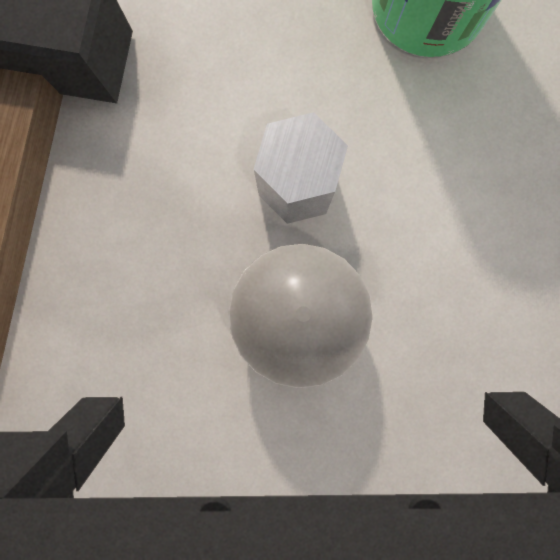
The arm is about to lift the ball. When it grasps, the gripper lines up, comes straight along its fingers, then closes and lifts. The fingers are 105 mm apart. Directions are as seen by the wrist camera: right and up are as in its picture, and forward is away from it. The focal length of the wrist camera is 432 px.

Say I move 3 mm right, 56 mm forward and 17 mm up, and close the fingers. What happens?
It slips out of the fingers as they lift.

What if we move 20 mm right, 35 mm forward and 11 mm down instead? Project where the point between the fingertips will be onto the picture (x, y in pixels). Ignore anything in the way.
[352, 410]

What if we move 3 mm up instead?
[303, 400]

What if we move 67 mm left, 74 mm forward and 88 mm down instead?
[150, 551]

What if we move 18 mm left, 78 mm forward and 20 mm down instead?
[256, 402]

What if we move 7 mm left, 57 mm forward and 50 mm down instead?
[278, 486]

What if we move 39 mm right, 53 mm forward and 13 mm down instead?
[390, 401]

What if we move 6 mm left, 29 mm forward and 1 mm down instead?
[282, 387]

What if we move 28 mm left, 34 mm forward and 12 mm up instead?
[222, 350]
